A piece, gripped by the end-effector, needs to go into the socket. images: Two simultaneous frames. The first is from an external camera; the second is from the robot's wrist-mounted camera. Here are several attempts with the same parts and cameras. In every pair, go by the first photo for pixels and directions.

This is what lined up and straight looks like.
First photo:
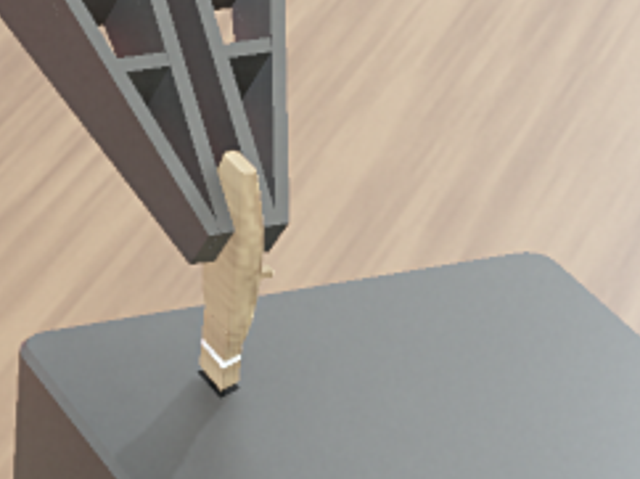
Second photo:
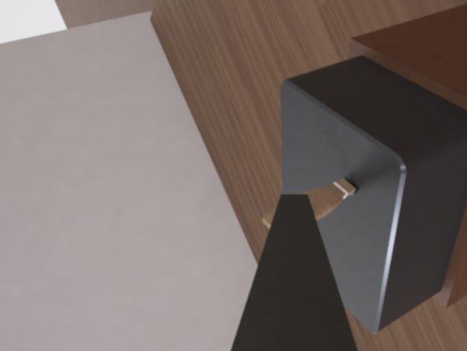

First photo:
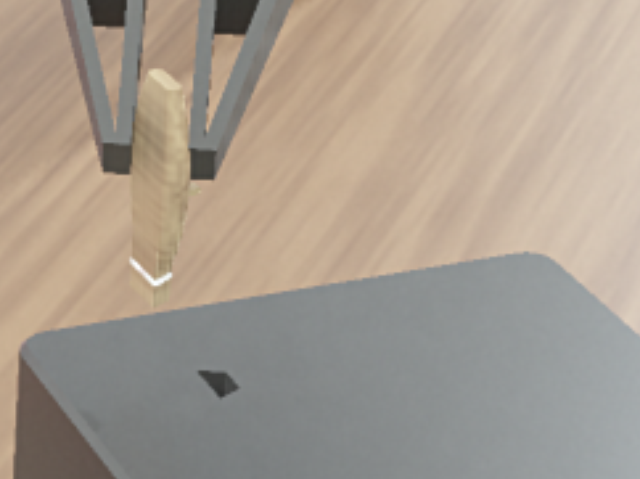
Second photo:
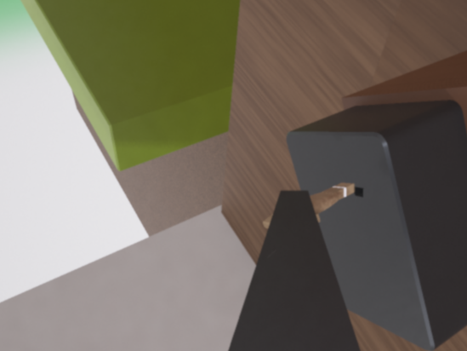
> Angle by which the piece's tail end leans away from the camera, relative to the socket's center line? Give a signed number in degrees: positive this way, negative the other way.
0

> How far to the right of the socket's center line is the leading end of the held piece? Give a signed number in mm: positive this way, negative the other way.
-8.7

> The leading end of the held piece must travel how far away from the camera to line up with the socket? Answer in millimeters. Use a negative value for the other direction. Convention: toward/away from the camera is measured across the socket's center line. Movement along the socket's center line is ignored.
-4.7

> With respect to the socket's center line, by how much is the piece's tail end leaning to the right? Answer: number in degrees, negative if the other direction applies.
-1
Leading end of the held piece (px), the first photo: [151, 295]
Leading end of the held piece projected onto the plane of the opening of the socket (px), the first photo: [147, 355]
